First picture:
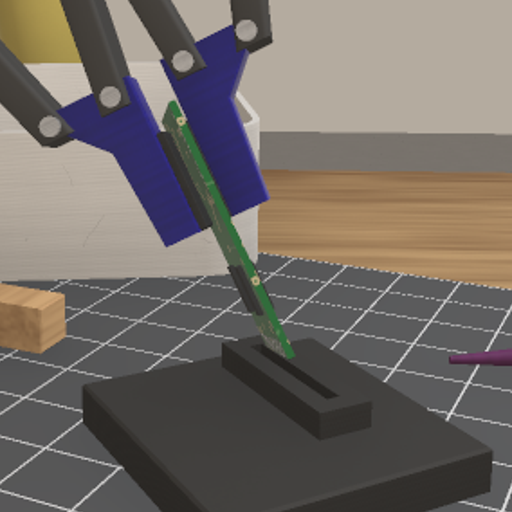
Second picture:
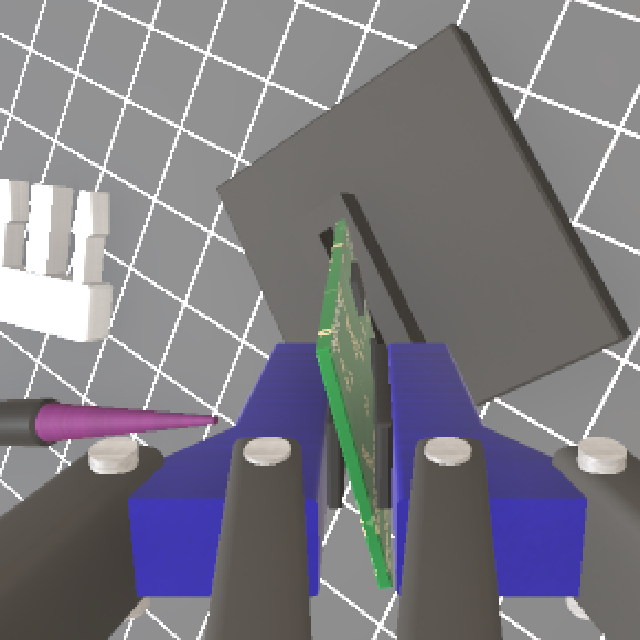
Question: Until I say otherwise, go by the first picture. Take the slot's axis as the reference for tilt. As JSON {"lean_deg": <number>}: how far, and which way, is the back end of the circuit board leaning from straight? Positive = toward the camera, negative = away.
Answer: {"lean_deg": -13}

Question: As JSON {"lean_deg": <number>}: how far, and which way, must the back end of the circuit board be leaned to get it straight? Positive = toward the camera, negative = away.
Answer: {"lean_deg": 13}

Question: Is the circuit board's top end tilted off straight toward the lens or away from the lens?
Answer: Away from the lens, 13 degrees.

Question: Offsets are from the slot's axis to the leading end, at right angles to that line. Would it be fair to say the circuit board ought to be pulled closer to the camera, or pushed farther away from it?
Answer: pushed

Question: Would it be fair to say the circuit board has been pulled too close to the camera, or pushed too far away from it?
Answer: pulled

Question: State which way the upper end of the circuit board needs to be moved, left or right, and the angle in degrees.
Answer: Right, 26 degrees

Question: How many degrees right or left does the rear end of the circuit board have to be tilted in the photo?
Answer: 26° right.

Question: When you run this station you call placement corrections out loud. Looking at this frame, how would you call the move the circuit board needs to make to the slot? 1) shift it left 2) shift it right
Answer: 2
